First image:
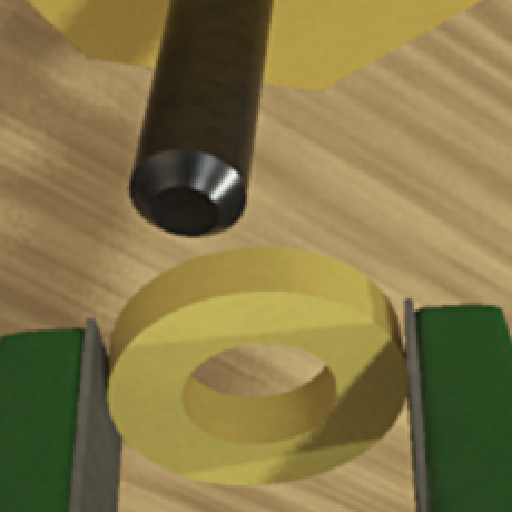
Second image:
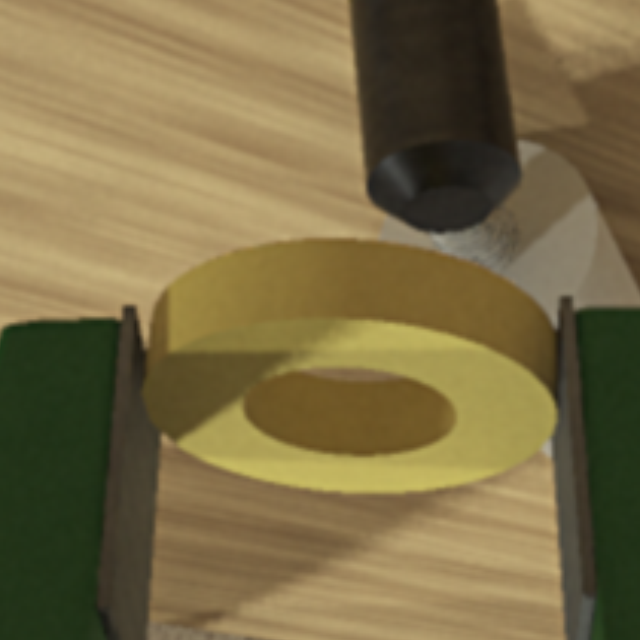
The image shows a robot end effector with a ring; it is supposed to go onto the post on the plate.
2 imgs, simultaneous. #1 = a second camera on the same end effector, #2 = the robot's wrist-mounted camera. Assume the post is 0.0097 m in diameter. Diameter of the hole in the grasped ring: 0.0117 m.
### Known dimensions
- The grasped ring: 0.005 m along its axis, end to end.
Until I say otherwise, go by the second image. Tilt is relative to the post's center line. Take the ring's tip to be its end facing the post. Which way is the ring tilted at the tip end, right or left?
Right
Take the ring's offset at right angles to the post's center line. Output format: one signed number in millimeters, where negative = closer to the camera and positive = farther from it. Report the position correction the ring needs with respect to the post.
5
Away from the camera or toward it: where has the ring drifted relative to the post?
Toward it
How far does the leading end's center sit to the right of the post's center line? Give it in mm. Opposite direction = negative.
-6
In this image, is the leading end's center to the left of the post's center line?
yes
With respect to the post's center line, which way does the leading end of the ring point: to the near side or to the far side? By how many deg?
far side, 1°
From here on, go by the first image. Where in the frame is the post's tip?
[184, 212]
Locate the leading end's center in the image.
[256, 348]
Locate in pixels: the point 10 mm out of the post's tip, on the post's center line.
[168, 302]
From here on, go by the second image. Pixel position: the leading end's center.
[355, 335]
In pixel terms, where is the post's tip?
[447, 210]
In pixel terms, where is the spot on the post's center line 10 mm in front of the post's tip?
[464, 358]
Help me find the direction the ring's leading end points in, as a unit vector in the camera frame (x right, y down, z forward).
[0.03, -0.88, 0.48]
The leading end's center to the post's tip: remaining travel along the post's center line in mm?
10 mm
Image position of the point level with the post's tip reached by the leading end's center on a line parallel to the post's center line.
[341, 177]
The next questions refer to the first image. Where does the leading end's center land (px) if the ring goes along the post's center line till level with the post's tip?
[267, 254]
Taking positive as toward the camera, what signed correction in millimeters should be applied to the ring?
+3 mm
